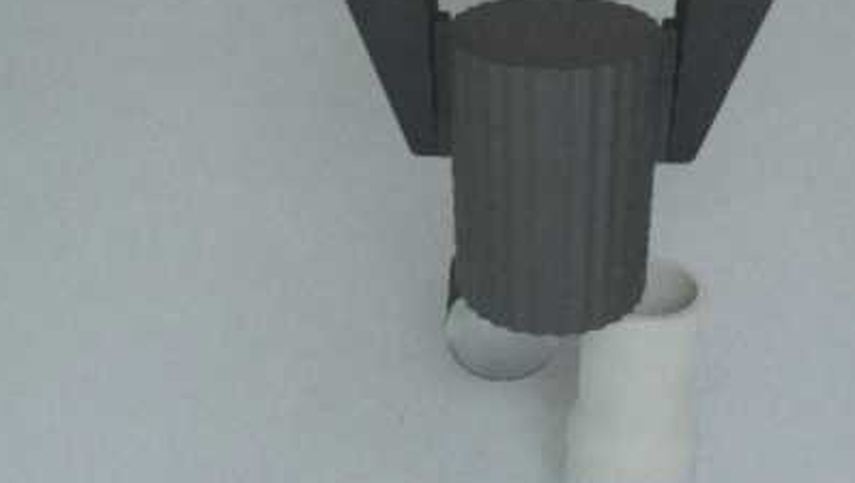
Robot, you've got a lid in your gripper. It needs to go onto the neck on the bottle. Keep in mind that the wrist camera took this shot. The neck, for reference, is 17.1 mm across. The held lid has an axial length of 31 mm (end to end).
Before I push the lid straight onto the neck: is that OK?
No. Move the lid 12.2 mm right and 13.2 mm to the far side. Then push it straight on.
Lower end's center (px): [551, 281]
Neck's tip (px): [646, 286]
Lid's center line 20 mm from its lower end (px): [553, 129]
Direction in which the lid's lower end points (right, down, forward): [-0.01, 0.81, 0.58]
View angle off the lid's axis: 57 degrees
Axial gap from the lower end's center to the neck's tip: 8.5 mm
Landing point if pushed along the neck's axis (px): [550, 338]
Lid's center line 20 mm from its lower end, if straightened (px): [556, 129]
